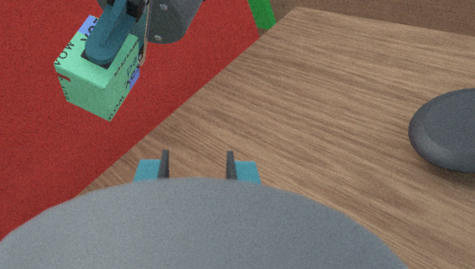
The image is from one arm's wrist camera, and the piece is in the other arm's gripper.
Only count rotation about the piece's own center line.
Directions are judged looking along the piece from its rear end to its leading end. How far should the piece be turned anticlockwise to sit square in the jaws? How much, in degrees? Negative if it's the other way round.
+6

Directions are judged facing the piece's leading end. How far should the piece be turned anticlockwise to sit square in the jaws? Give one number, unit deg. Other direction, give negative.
-6

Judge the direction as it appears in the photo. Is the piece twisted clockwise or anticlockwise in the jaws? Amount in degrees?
Anticlockwise, 6°

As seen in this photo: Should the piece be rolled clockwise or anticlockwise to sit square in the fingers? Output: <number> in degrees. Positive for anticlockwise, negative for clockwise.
-6

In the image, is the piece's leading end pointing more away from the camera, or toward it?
Toward
